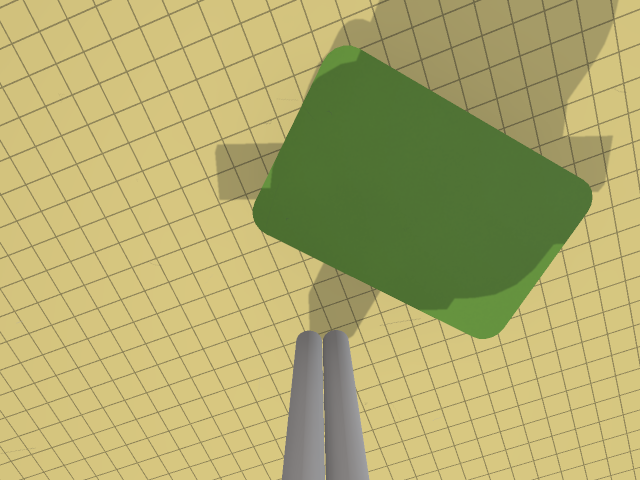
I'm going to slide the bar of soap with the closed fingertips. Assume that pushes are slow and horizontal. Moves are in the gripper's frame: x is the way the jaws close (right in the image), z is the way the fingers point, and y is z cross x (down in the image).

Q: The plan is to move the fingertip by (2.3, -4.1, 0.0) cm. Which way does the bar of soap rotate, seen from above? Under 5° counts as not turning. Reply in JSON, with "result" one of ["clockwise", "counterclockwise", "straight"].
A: {"result": "straight"}

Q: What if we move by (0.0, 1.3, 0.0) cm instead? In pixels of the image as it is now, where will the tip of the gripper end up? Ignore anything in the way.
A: (323, 390)
